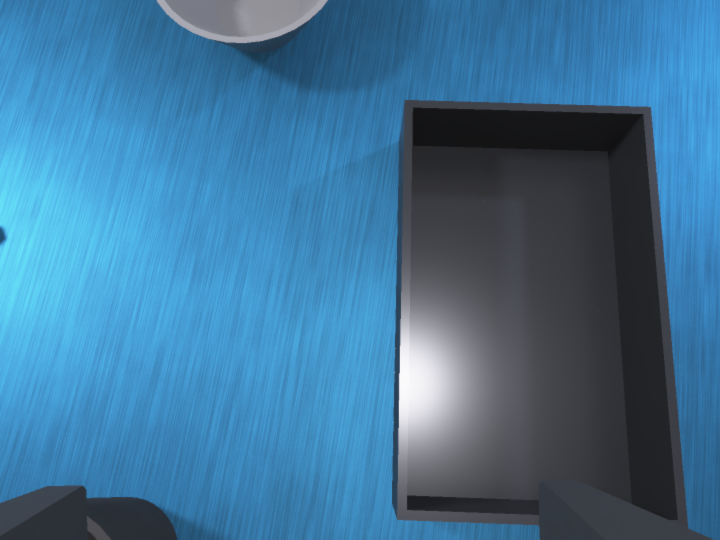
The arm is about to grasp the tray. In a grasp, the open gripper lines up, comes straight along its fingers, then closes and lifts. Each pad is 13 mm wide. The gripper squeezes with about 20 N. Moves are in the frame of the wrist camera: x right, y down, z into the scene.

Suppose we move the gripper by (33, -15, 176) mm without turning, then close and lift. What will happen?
It's held firmly, and lifts cleanly.

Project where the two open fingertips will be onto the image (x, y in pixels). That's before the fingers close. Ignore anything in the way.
(318, 335) and (495, 333)

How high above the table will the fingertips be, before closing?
15 mm

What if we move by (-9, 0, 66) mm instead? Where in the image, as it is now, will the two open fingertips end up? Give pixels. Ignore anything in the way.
(157, 425) and (443, 421)
